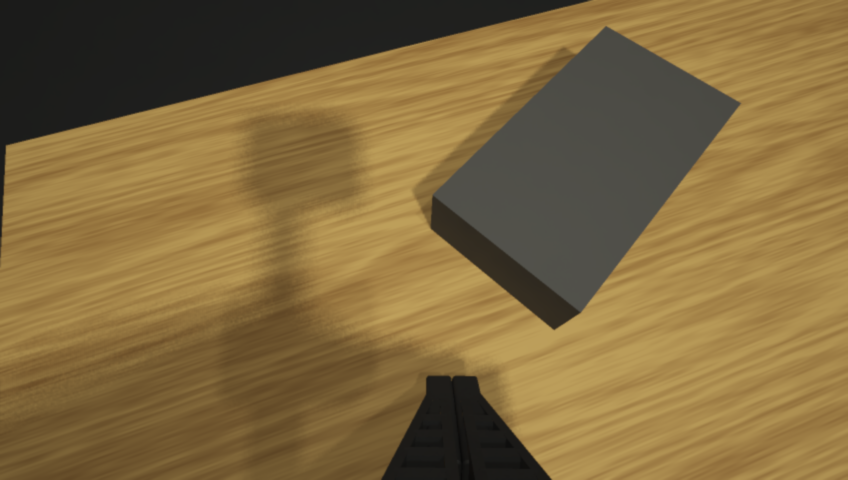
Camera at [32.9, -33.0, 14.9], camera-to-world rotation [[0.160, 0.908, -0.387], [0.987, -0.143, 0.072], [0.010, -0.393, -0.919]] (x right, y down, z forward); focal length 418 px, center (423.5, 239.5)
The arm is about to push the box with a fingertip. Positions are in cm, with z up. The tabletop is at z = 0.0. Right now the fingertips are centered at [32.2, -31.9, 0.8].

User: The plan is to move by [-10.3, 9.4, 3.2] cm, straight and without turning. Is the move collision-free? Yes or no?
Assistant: No

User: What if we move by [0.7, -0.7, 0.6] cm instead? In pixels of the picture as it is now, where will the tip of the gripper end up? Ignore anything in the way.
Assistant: [433, 416]
